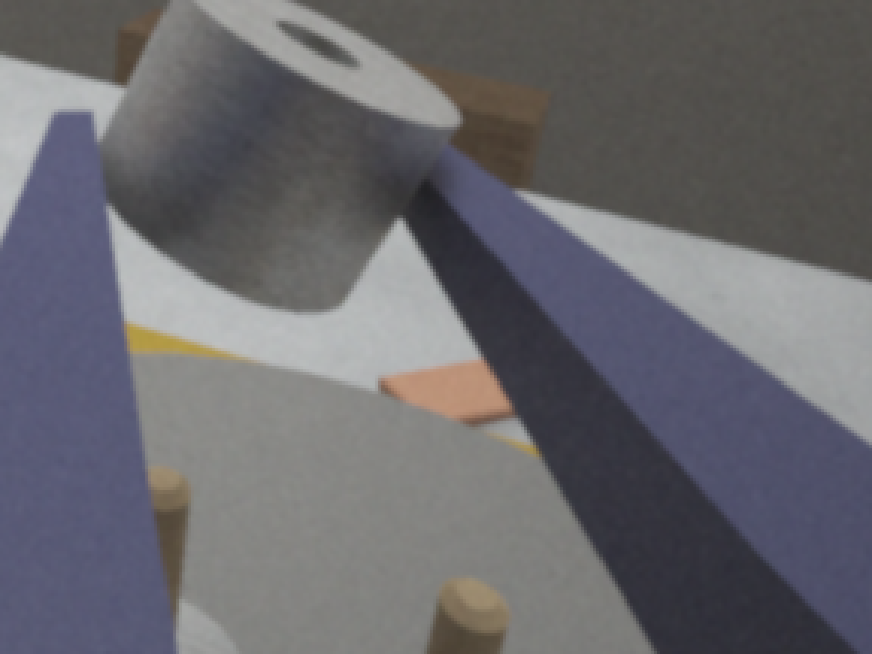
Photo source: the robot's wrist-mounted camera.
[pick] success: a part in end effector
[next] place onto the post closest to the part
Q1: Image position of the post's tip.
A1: [162, 478]
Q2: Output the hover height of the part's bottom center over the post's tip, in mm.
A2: 36.1 mm
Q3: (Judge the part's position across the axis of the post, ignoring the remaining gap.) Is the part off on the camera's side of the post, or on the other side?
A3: the camera's side
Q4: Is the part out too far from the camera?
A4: No
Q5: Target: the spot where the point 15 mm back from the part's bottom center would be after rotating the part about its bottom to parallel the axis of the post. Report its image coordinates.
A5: [234, 62]
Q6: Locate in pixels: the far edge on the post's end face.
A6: [164, 466]
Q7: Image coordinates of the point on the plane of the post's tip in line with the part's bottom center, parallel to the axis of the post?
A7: [183, 533]
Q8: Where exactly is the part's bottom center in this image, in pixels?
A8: [217, 221]
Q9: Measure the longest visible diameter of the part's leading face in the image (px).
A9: 291 px
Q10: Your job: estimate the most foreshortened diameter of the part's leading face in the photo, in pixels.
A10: 107 px
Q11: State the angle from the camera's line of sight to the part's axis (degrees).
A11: 67.9°
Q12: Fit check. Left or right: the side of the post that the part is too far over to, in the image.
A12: Right
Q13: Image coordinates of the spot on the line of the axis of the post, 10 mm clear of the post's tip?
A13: [170, 403]
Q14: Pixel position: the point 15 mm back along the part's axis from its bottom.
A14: [300, 76]
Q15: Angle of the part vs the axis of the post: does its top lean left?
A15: no
